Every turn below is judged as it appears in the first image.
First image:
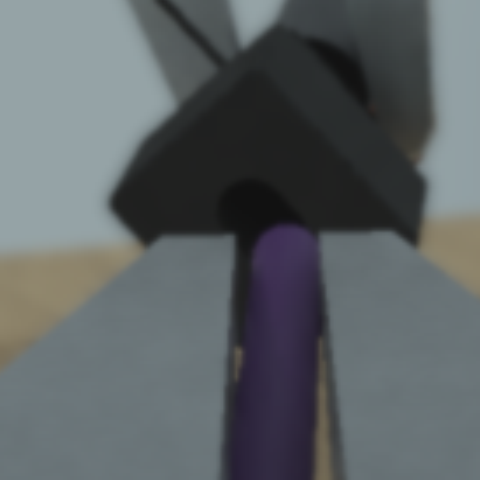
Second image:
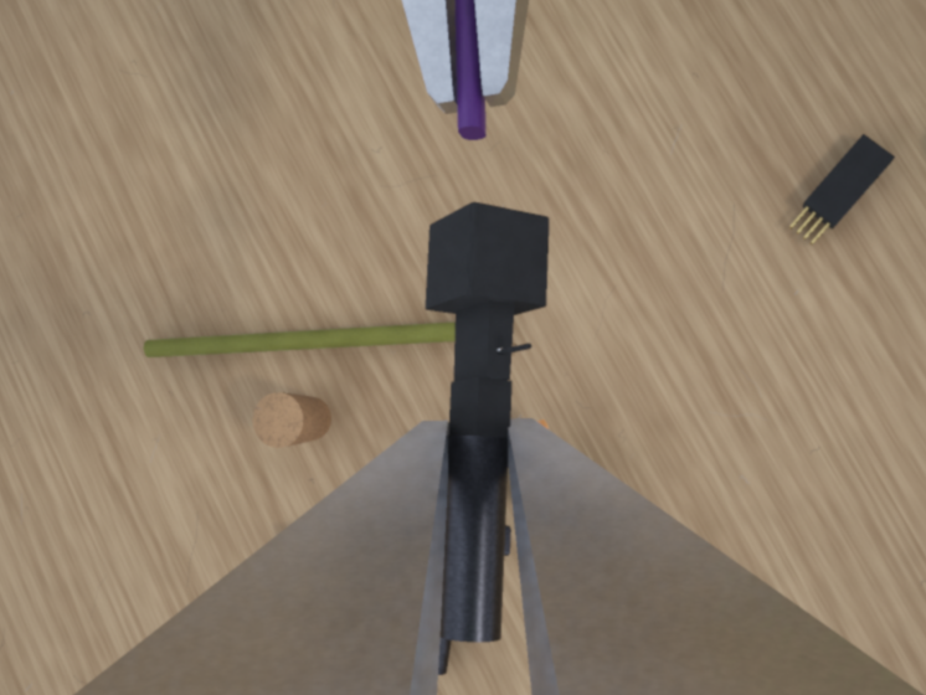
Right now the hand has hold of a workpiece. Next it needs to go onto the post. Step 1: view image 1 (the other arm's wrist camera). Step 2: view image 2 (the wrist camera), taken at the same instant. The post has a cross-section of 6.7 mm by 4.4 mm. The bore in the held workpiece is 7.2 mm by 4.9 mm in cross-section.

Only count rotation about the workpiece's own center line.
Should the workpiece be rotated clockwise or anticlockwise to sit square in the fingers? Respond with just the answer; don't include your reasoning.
Clockwise
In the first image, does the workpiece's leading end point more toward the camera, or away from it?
Toward
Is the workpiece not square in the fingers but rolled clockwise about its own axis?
No
